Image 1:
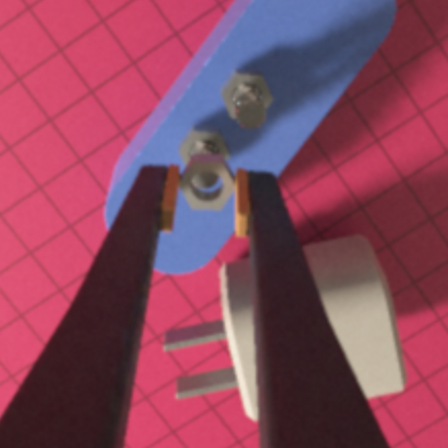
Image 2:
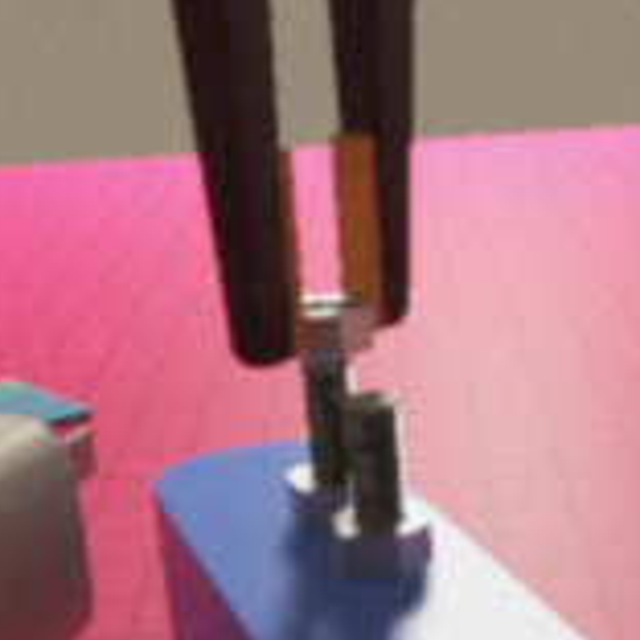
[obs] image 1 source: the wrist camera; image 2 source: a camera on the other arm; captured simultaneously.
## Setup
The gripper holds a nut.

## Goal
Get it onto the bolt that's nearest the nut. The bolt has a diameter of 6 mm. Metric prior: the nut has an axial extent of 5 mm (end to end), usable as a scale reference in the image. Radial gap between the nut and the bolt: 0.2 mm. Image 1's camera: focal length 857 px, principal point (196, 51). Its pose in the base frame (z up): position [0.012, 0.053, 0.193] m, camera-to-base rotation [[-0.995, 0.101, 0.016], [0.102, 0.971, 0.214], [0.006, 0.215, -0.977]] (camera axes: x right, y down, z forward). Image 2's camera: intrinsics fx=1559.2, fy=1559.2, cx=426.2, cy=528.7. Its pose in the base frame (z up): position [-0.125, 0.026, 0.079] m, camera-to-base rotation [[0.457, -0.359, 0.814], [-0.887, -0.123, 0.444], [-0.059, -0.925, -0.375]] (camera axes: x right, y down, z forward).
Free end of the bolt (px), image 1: (205, 175)
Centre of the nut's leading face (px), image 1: (207, 176)
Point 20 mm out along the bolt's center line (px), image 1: (207, 216)
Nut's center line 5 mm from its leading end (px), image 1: (207, 186)
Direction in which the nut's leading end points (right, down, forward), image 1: [0.03, -0.23, 0.97]
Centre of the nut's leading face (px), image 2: (324, 351)
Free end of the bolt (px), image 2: (324, 361)
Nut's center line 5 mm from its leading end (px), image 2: (320, 306)
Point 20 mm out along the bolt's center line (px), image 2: (308, 177)
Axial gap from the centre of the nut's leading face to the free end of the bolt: 1 mm
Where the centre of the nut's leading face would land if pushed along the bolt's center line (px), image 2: (325, 363)
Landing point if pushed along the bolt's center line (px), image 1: (207, 173)
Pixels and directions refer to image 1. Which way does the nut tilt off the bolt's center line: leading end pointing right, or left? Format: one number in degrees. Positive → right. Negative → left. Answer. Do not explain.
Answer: +2.3
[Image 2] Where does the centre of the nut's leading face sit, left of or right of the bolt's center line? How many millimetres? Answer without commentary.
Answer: 0 mm
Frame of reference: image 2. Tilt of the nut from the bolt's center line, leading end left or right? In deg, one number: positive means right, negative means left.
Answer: -0.7
